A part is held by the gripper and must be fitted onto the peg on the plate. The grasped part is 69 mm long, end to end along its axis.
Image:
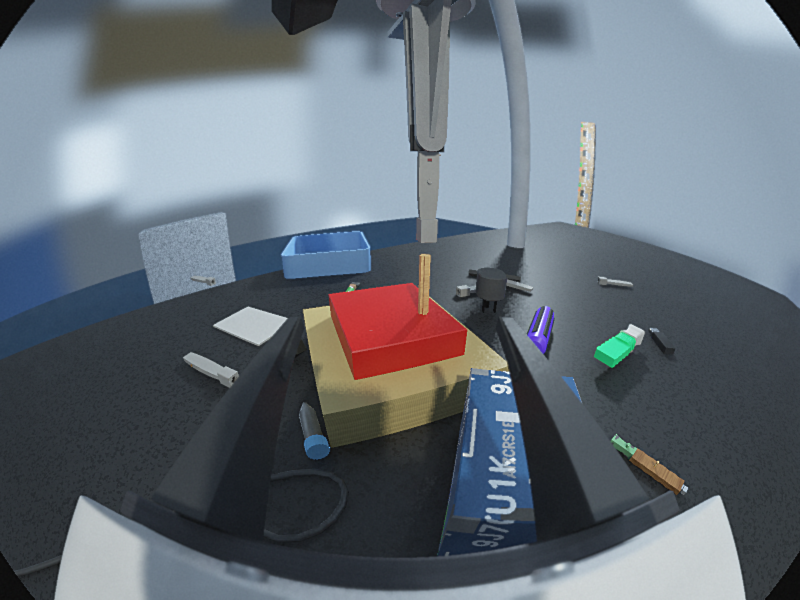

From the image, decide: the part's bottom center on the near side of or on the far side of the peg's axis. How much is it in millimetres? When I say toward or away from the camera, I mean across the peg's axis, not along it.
Can't tell exactly from this view: probably between 7.0 mm to the near side and 4.0 mm to the far side. I'd look again from closer, or from another side.
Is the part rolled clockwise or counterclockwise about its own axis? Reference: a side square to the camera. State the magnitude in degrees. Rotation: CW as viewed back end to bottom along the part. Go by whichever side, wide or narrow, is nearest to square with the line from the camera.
Hard to tell from this view: somewhere between 3 deg counterclockwise and 31 deg counterclockwise. A closer look or another angle would help.
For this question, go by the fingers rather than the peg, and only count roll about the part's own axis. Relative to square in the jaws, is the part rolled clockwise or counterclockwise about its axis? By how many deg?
Unclear from this view: probably between 29 deg clockwise and 0 deg. A closer look or another angle would help.
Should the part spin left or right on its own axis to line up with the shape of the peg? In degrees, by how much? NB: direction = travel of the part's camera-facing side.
Unclear from this view: probably between 8 deg left and 21 deg right. A closer look or another angle would help.
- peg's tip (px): (424, 255)
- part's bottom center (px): (426, 241)
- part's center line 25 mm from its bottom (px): (427, 200)
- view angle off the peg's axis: 75 deg
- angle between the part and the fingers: 2 deg
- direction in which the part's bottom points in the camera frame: [0.00, 0.90, 0.43]
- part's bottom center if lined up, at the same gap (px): (425, 240)
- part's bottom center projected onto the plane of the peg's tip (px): (425, 255)
